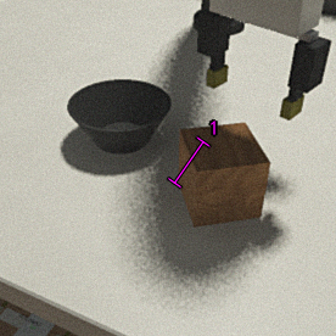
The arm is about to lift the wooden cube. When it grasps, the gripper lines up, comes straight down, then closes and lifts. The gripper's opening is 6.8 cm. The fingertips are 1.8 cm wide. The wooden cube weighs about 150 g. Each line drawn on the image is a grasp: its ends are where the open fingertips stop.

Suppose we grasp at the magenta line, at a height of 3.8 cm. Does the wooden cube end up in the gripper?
No
